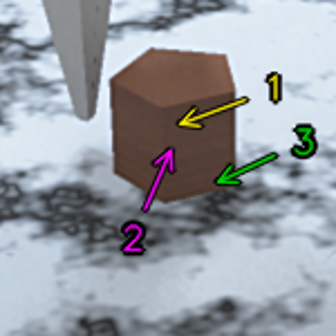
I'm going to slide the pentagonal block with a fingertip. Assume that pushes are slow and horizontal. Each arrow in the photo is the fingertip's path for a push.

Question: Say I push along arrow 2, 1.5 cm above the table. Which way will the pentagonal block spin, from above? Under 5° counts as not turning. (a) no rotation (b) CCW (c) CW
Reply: a
